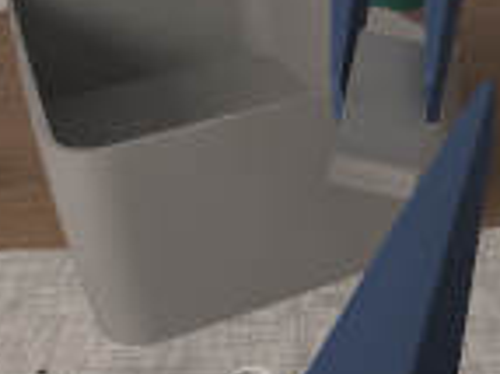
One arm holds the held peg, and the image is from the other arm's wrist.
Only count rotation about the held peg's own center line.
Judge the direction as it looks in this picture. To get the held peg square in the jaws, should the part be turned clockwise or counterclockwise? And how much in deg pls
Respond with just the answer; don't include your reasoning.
Counterclockwise, 16°

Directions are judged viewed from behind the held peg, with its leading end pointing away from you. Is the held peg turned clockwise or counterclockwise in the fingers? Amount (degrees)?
Counterclockwise, 16°
